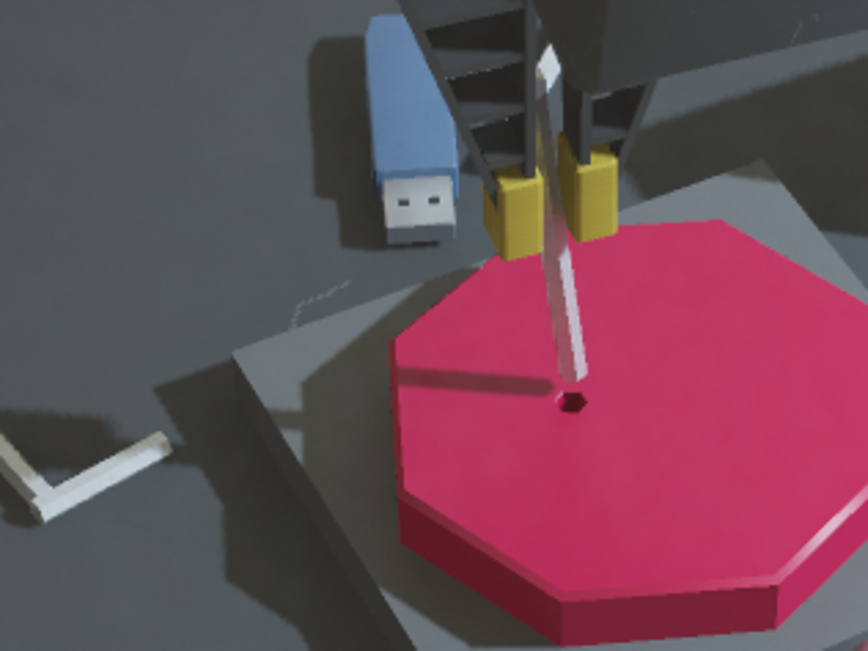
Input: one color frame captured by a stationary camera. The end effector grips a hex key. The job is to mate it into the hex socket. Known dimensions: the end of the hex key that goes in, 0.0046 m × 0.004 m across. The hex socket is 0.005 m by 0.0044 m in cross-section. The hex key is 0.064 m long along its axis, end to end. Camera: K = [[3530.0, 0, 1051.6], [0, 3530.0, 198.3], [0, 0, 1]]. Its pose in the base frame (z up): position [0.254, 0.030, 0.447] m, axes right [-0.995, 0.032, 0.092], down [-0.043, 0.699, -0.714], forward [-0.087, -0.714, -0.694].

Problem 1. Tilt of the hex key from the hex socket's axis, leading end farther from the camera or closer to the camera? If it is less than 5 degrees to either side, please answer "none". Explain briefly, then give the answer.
If it were straight, the hex key would be seen about 43° from end-on
It's seen about 46° from end-on
Its top leans 46 - 43 = 3° farther from the camera, so its leading end points closer to the camera
Answer: none

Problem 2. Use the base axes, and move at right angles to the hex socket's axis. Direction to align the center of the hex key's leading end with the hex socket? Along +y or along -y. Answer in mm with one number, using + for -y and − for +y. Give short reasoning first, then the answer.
Move right ≈ -0.4 mm, along [-1.00, -0.07, 0.00]
Move farther from the camera ≈ -2.7 mm, along [0.07, -1.00, 0.00]
y: -0.4 × -0.07 + -2.7 × -1.0 = 2.7 mm
Answer: -2.7

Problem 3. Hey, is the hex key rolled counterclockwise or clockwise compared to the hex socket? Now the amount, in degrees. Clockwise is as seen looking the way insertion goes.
Unclear from this view: probably between 28 degrees clockwise and 3 degrees counterclockwise. I'd look again from closer, or from another side.

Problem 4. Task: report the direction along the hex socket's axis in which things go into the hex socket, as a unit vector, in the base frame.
[0.00, 0.00, -1.00]

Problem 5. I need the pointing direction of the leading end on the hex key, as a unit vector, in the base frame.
[-0.11, 0.04, -0.99]

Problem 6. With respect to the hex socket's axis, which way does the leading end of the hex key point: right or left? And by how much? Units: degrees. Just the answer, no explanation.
right, 6 degrees

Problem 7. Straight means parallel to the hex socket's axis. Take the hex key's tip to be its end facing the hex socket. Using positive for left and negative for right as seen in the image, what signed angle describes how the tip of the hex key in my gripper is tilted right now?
-6°

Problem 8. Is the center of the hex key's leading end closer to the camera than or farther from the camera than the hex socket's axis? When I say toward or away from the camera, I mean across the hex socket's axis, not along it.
farther

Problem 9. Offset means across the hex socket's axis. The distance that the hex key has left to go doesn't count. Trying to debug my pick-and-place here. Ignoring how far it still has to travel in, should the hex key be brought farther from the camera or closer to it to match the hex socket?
Closer
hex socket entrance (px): (570, 401)
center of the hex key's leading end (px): (573, 373)
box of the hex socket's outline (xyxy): [556, 391, 585, 412]
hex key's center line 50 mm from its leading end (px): (537, 138)
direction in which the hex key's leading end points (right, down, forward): [0.02, 0.74, 0.67]
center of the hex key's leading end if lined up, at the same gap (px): (570, 386)
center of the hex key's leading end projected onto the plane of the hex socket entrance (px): (573, 389)
